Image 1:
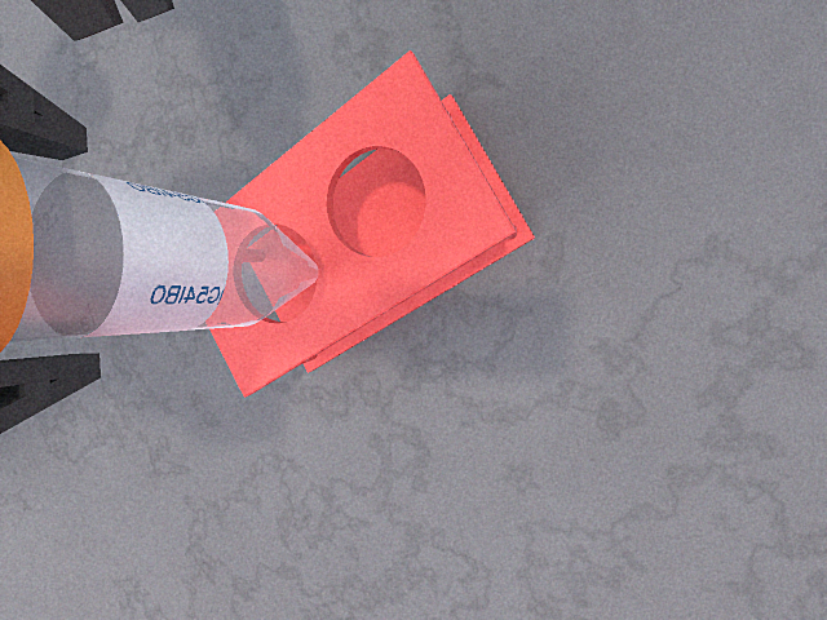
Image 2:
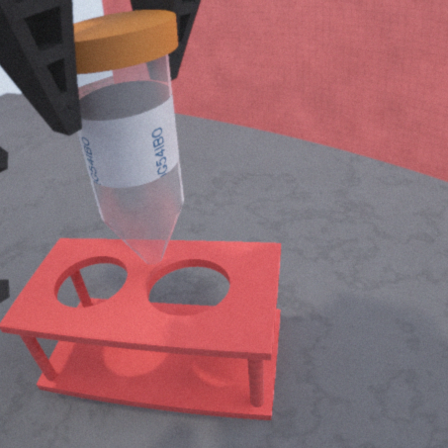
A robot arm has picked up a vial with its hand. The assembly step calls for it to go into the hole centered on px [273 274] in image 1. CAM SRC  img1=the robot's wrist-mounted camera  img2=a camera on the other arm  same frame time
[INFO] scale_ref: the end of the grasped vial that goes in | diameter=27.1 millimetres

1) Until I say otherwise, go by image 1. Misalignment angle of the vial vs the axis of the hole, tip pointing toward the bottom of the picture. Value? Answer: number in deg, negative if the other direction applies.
4
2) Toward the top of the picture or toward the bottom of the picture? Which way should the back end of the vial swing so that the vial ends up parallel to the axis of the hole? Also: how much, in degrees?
4 degrees down
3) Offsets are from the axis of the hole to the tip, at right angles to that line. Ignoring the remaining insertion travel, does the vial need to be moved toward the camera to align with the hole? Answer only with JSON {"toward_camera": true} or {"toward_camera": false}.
{"toward_camera": false}
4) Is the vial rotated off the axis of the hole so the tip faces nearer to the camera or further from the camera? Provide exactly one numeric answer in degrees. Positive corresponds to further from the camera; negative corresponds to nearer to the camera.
-6
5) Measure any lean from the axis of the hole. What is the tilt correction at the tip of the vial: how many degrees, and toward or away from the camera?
6° away from the camera
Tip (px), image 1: (308, 272)
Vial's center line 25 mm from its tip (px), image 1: (237, 267)
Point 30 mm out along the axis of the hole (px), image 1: (195, 277)
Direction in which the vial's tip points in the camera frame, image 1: [0.44, -0.02, 0.90]
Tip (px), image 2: (153, 257)
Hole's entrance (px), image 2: (187, 285)
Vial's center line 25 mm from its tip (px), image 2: (141, 201)
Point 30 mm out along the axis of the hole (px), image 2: (174, 209)
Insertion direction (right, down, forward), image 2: [0.05, 0.78, 0.63]
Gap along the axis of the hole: 0.57 cm
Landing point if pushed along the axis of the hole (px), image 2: (156, 270)
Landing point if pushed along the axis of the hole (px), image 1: (319, 271)
